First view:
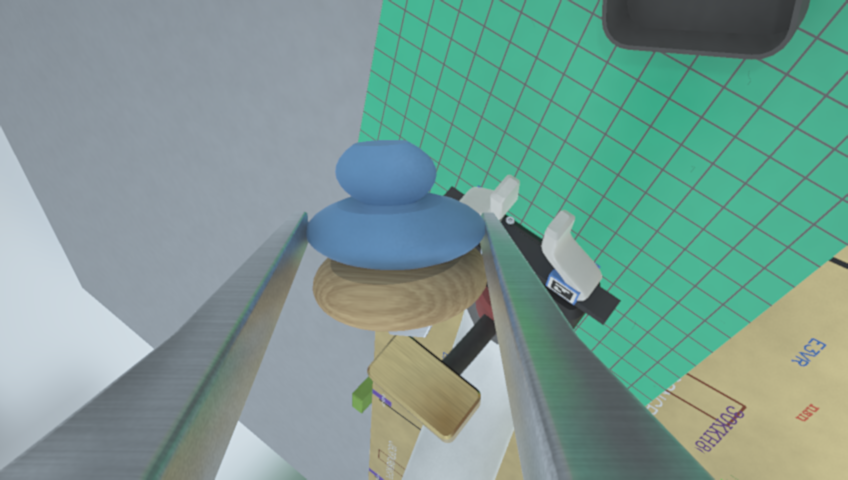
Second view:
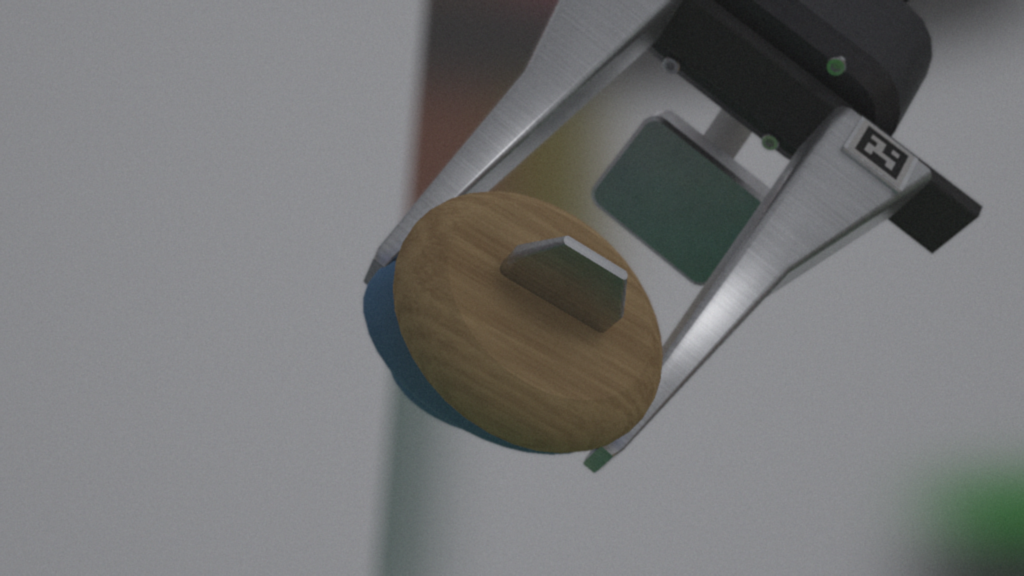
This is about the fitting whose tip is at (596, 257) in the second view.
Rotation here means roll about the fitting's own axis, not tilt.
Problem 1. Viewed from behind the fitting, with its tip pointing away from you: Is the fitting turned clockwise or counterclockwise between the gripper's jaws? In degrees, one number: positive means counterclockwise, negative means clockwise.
-18
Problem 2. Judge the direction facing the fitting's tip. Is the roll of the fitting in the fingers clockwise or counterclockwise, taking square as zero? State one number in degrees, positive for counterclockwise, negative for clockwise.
18
